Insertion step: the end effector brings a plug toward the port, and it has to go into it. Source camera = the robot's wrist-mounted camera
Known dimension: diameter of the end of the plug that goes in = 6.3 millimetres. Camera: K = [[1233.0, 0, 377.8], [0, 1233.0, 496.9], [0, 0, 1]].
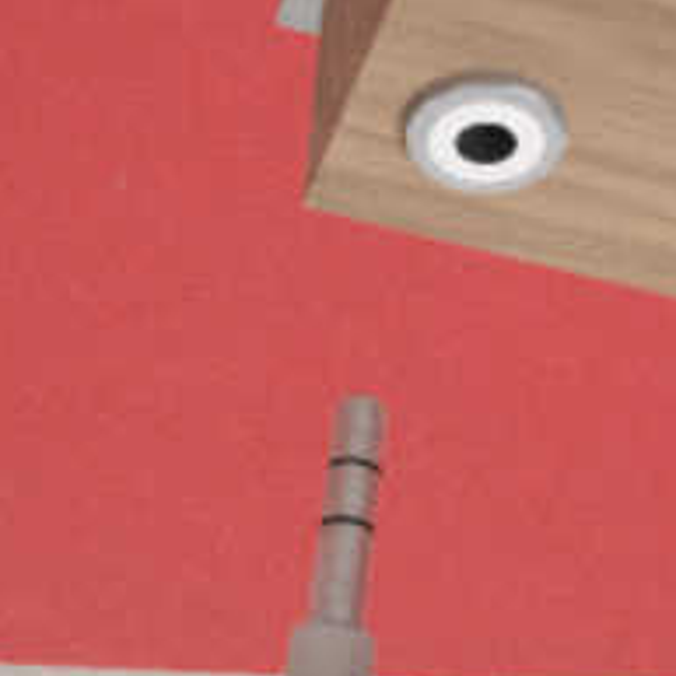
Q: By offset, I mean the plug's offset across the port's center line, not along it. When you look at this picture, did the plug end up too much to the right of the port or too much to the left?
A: left

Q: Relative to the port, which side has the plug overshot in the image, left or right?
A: Left

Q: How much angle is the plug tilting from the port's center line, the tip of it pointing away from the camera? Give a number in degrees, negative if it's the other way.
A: 0

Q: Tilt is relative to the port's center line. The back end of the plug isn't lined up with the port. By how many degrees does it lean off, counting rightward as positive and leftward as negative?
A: -3°

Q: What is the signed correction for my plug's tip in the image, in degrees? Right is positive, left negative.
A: -3°

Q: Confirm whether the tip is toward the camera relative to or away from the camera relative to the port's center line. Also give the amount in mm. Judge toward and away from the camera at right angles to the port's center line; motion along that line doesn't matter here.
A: away, 27.0 mm

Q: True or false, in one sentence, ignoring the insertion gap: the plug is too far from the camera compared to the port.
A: True, it is too far from the camera.
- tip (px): (362, 402)
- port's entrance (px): (486, 143)
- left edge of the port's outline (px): (454, 142)
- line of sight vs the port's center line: 49 deg
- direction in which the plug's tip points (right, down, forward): [0.10, -0.90, 0.42]
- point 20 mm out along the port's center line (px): (483, 300)
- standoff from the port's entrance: 17.1 mm
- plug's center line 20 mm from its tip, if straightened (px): (352, 555)
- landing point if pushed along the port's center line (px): (370, 284)
